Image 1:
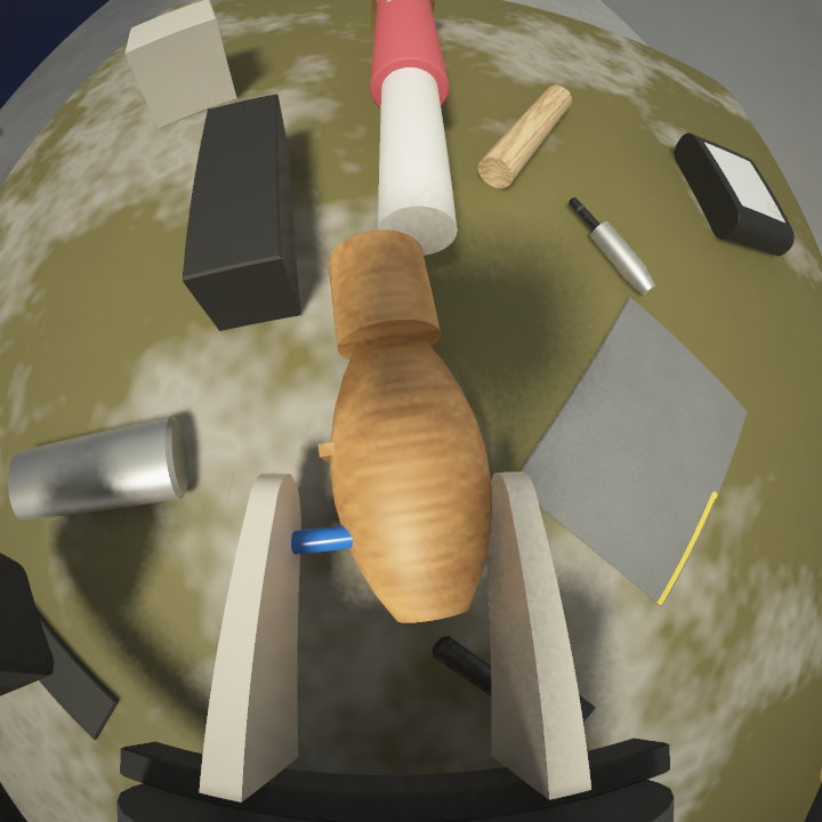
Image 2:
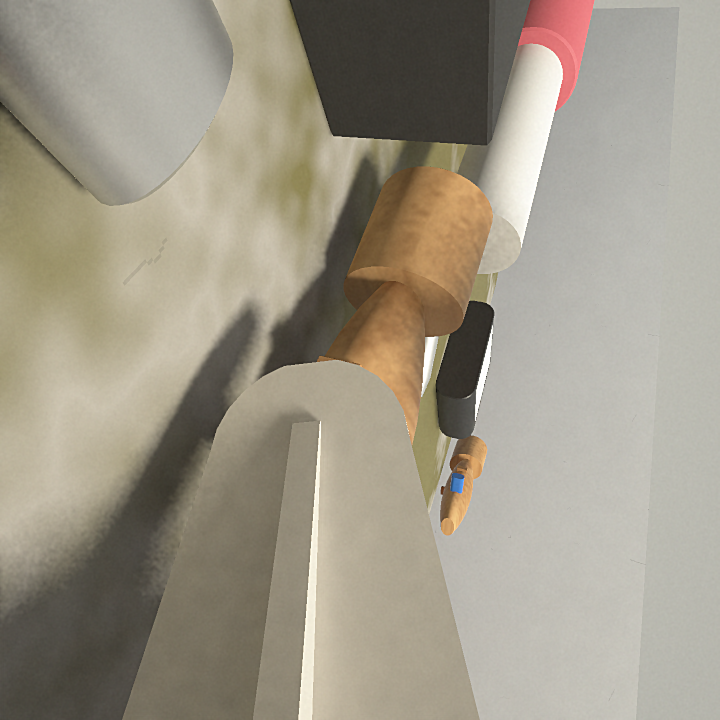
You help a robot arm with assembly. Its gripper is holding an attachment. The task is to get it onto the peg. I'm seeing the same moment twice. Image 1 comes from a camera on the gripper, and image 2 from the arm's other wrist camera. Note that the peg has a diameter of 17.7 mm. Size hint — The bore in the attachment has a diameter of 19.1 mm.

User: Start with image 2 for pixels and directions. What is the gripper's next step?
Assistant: Swing the attachment's rear end 9° closer to the camera, pivoting on its leading end. Move the attachment 1.00 cm right and 0.71 cm farther from the camera. Then guide it straight on.
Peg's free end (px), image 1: [417, 232]
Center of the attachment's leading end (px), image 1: [375, 258]
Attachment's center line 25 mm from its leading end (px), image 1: [391, 354]
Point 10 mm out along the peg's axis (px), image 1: [419, 268]
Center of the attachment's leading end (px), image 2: [435, 209]
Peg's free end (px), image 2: [476, 243]
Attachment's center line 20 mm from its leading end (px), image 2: [405, 294]
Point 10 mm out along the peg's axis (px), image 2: [466, 278]
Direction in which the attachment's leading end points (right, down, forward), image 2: [0.33, -0.87, 0.36]
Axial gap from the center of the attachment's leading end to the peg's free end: 0.17 cm
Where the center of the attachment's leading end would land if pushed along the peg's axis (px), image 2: [437, 203]
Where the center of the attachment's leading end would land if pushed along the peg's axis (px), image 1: [375, 252]
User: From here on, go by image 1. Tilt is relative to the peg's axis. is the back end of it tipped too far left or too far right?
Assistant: right
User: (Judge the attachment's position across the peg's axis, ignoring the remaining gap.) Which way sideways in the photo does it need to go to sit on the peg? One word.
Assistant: right
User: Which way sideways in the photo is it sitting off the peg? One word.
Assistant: left
